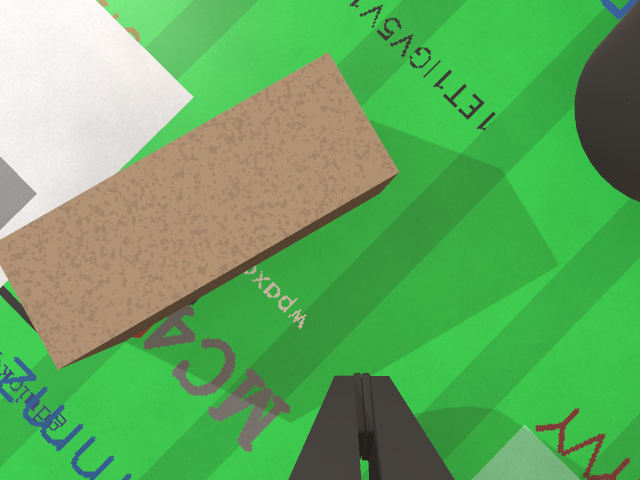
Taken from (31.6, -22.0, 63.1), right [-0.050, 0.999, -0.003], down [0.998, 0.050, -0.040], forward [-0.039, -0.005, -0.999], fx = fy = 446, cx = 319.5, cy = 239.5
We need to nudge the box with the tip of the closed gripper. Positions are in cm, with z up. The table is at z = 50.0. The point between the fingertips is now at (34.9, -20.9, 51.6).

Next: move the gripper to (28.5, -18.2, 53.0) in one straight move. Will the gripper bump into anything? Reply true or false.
false
